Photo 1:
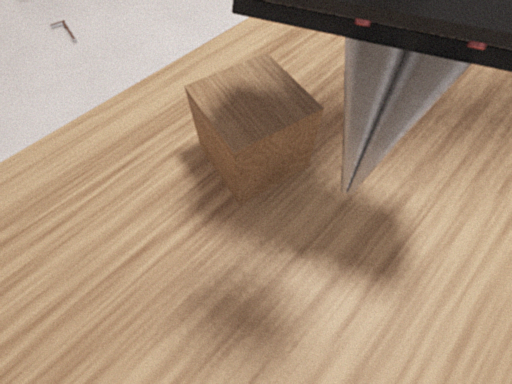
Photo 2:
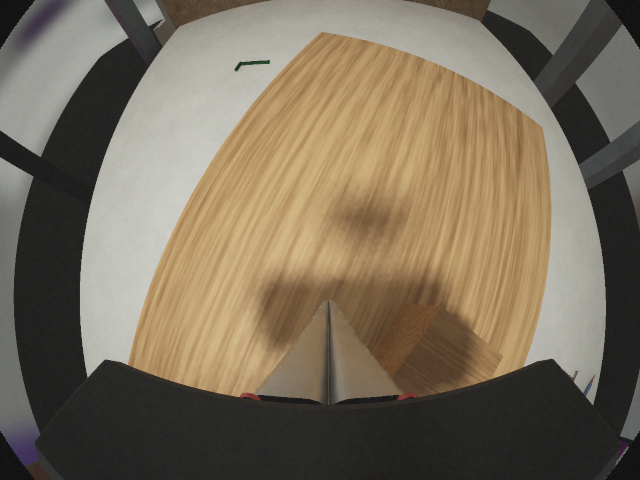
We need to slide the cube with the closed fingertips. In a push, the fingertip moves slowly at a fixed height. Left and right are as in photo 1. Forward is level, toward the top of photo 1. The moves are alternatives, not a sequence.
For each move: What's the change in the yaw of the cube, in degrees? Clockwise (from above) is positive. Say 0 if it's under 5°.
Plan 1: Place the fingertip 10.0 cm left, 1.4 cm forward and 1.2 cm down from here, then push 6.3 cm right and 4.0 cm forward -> -34
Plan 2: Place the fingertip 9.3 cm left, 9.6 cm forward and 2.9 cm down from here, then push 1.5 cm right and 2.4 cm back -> -9
